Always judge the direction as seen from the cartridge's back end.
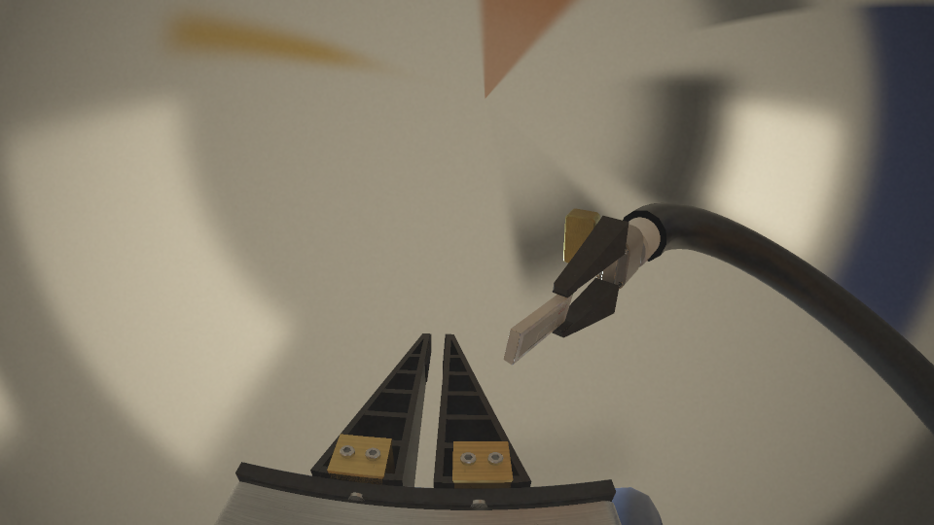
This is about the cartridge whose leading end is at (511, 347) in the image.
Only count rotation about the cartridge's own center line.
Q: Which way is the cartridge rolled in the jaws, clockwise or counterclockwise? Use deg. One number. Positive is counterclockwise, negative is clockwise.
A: 9
